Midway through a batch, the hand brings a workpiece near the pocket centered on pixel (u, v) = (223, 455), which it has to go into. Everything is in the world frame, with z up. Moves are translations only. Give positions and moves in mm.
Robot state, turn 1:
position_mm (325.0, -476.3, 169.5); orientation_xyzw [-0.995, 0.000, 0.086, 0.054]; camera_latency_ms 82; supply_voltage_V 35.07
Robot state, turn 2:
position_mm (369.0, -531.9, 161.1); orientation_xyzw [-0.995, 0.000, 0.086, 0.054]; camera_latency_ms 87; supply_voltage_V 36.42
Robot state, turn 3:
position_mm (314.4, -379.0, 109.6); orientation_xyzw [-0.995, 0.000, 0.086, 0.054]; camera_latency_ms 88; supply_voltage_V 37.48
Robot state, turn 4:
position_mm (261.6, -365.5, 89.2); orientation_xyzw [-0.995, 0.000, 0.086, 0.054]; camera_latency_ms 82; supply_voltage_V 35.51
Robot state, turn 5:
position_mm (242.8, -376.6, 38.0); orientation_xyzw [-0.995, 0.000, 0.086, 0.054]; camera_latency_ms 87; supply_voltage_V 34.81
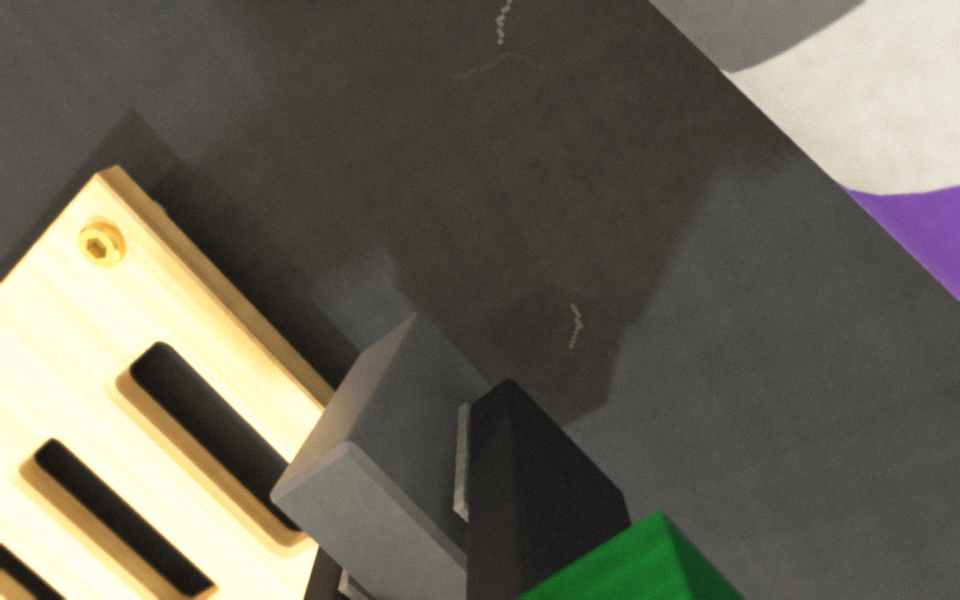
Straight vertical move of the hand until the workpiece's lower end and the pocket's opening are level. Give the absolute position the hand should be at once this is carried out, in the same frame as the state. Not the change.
(242.8, -376.6, 36.4)
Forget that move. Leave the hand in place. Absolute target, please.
(242.8, -376.6, 38.0)
